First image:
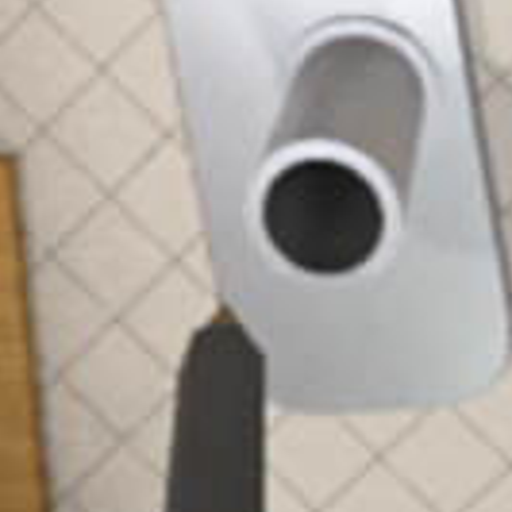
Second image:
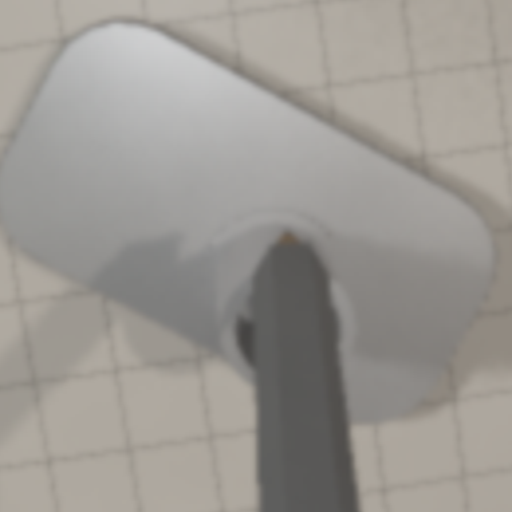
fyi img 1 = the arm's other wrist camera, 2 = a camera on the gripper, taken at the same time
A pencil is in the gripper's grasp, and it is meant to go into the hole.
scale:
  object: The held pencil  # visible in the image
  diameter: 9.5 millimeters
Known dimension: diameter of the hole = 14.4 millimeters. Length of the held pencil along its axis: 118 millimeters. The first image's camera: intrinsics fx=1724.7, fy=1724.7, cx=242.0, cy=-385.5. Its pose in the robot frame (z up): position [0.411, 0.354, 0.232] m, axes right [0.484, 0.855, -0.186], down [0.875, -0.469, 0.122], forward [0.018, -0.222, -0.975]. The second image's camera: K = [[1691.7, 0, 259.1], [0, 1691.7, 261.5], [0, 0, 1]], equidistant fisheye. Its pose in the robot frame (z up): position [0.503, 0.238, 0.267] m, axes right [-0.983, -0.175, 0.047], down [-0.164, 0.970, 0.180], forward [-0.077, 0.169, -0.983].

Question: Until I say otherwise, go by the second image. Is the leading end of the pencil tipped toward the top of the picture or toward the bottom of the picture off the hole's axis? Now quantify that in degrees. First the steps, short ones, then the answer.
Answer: Leading end at (287, 234)
50 mm back along its center line: (301, 407)
If it were straight, that would be at (318, 315)
The difference has a component of 94.1 px toward the bottom of the picture
At about 9.51 px/mm, that's 94.1 / 9.51 = 9.9 mm
Its tail end leans asin(9.9 / 50) = 11° that way, so its leading end points toward the top of the picture
Final answer: Up, 11°
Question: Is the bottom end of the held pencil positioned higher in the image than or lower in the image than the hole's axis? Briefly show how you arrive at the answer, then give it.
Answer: Leading end at (287, 234), hole at (288, 330)
Gap along the axis ≈ 5.5 mm
Pushed straight in, it lands at (284, 227)
Its miss has a component of 102.7 px toward the top of the picture
Scale that way ≈ 7.32 px/mm
Offset = 102.7 / 7.32 = 14.0 mm
Final answer: Higher
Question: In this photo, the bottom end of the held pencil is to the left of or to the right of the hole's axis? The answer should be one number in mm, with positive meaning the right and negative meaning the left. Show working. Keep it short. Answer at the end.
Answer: Leading end at (287, 234), hole at (288, 330)
Gap along the axis ≈ 5.5 mm
Pushed straight in, it lands at (284, 227)
Its miss has a component of 3.7 px to the left
Scale that way ≈ 7.44 px/mm
Offset = 3.7 / 7.44 = 0.5 mm
Final answer: -0.5
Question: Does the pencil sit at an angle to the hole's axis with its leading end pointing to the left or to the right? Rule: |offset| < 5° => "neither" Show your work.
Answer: Leading end at (287, 234)
50 mm back along its center line: (301, 407)
If it were straight, that would be at (318, 315)
The difference has a component of 16.0 px to the left
At about 9.77 px/mm, that's 16.0 / 9.77 = 1.6 mm
Its tail end leans asin(1.6 / 50) = 2° that way, so its leading end points to the right
Final answer: neither
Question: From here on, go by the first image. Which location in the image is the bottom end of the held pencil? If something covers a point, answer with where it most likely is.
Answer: (224, 308)
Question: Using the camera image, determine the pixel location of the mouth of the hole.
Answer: (322, 216)
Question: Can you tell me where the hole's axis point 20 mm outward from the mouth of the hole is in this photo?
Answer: (295, 305)
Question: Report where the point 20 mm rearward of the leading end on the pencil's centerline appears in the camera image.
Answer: (220, 390)
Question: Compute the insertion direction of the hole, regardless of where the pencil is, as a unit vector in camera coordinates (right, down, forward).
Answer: [0.19, -0.12, 0.97]
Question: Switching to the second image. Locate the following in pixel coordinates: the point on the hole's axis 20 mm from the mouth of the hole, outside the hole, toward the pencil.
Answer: (298, 365)
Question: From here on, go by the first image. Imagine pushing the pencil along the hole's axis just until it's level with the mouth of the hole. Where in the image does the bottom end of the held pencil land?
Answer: (234, 284)
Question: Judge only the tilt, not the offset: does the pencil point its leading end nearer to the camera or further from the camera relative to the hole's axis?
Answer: Further
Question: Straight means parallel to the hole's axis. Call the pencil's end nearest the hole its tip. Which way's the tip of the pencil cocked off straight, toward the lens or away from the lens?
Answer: Away
